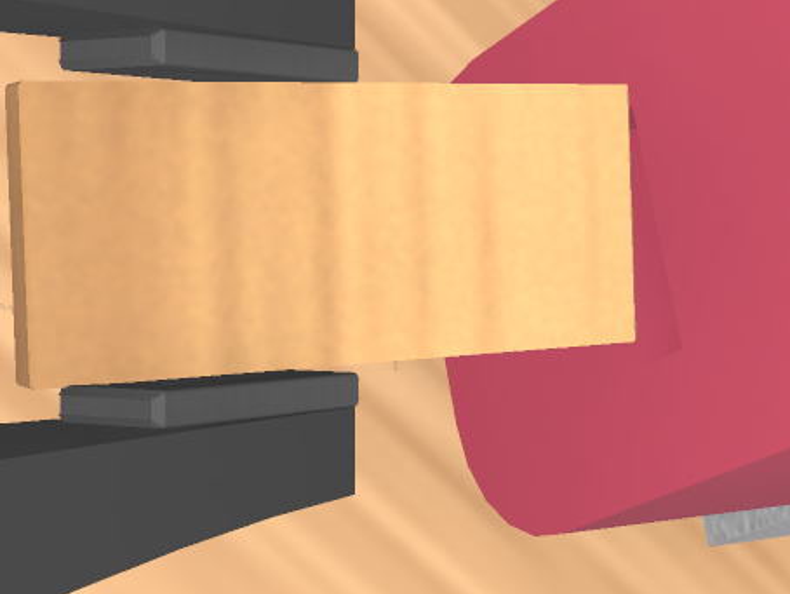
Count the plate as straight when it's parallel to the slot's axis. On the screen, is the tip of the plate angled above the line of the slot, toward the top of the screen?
Yes

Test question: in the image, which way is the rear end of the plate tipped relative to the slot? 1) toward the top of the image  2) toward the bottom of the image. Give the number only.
2

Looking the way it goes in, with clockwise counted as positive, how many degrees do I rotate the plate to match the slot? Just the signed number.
-19

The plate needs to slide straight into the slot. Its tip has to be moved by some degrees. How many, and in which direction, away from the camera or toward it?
8 degrees, away from the camera.

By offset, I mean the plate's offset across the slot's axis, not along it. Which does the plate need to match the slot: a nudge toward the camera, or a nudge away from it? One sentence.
It needs a nudge away from the camera.

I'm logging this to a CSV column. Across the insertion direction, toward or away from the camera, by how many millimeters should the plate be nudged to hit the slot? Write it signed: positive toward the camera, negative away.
-3.9

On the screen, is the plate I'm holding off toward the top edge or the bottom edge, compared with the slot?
top

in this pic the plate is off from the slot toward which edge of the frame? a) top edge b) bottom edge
a
